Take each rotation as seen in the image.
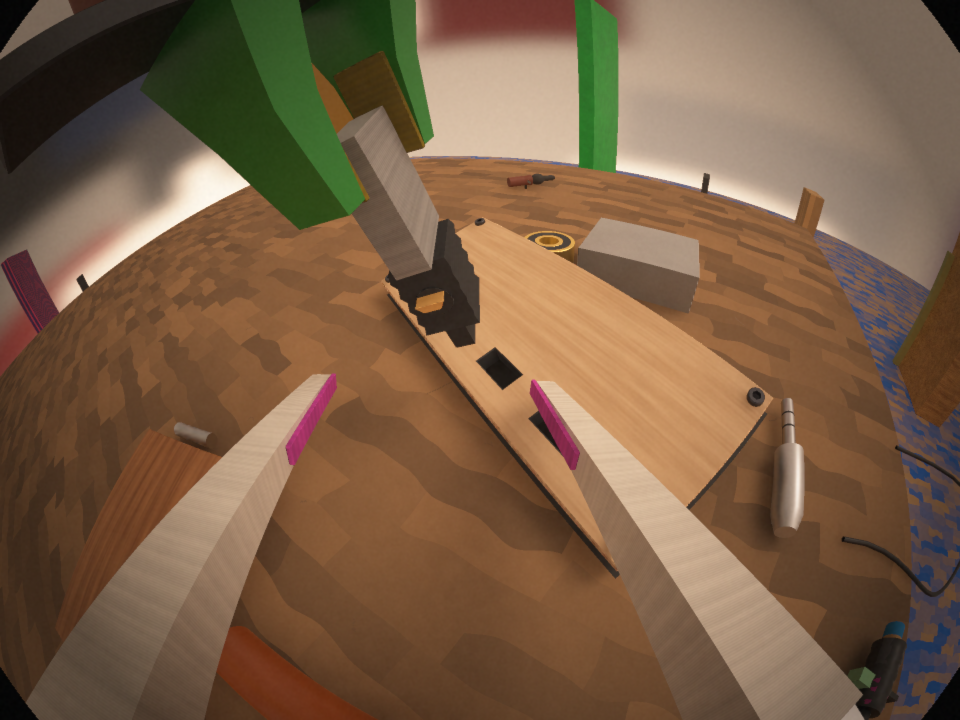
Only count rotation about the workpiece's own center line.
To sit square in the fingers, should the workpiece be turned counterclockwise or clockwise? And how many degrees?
Clockwise, 18°
